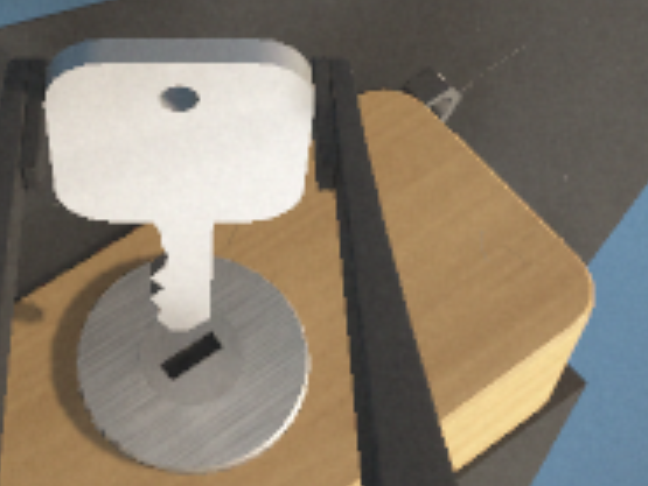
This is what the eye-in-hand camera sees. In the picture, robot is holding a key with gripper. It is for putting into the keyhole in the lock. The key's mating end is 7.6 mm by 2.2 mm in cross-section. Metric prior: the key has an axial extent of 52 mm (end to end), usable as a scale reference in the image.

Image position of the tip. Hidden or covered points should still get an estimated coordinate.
[179, 322]
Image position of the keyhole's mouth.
[191, 355]
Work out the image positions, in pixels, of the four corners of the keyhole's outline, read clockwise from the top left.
[159, 364], [211, 331], [223, 347], [171, 381]
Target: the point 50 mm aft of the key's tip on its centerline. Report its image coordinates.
[179, 62]
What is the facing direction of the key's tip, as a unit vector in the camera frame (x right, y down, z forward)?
[0.01, 0.64, 0.76]
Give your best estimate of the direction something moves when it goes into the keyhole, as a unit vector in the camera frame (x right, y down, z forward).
[0.04, 0.59, 0.81]
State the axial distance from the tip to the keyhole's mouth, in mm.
6.1 mm
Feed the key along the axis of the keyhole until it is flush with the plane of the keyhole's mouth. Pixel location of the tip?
[180, 343]
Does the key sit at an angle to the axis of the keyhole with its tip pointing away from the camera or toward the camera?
Toward
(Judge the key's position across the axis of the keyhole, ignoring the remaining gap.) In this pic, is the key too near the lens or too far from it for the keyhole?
Too far
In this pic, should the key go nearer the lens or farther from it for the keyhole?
Nearer
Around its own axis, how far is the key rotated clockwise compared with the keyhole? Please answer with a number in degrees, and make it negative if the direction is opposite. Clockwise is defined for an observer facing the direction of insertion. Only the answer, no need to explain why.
35
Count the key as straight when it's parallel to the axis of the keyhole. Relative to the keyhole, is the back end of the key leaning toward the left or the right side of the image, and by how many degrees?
Toward the right side, 2 degrees
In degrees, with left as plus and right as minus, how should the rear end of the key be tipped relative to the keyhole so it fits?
+2°
